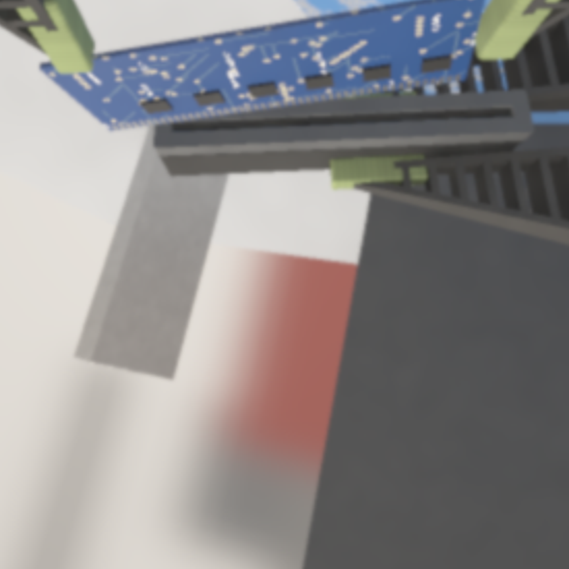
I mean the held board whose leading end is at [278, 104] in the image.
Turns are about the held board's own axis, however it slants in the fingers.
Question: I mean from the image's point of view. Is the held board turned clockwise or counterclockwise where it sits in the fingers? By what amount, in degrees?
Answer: counterclockwise, 2 deg
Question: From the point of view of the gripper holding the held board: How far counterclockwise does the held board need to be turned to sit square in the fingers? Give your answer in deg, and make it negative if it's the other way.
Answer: -2
